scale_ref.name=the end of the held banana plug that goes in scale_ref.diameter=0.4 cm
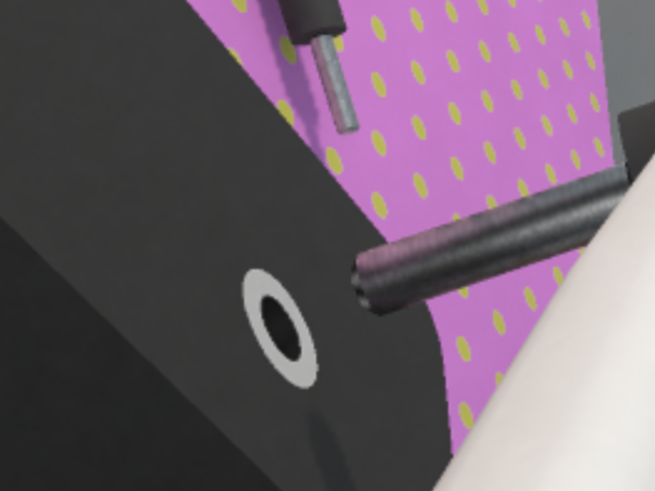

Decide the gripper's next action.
Swing the held banana plug's tail end 6.7 degrees toward the top of the picture and 3.0 degrees toward the viewer, pivoting on its tip. Move the held banana plug 0.7 mm toward the viewer. Then guide it straight in.
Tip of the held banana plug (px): (361, 287)
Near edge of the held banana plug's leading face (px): (355, 290)
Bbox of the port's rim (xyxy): [259, 295, 300, 362]
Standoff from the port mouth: 5.2 mm
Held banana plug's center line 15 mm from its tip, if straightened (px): (585, 180)
